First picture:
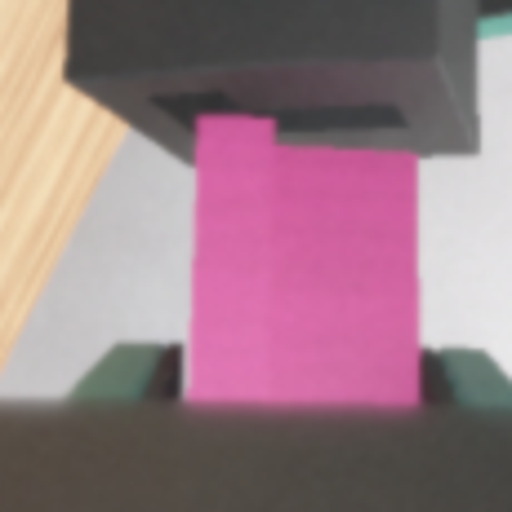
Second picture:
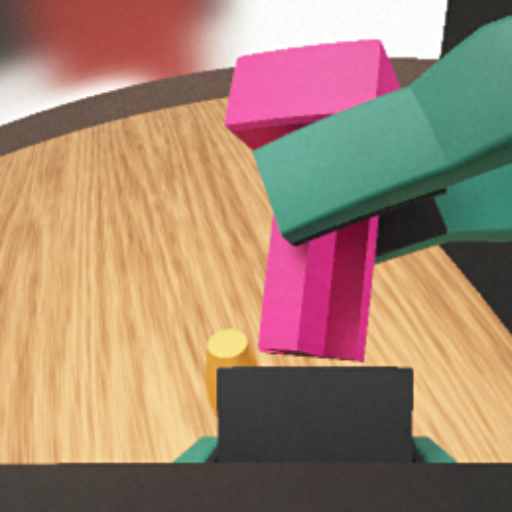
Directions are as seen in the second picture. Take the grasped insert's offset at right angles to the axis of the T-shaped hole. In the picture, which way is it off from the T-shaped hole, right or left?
left

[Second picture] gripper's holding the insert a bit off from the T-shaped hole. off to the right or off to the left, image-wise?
to the left

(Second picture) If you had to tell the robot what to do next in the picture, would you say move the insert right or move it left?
I'd say move it right.

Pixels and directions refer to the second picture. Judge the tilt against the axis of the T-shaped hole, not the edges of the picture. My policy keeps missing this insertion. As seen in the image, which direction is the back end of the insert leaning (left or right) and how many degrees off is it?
Right, 5.9 degrees

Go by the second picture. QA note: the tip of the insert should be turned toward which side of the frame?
Right

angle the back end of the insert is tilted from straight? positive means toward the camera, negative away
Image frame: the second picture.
+1.8°

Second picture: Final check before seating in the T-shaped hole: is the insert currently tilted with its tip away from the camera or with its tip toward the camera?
It is tilted with its tip 1.8° away from the camera.

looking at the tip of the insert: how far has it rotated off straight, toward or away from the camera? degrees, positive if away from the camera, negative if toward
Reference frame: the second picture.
+1.8°
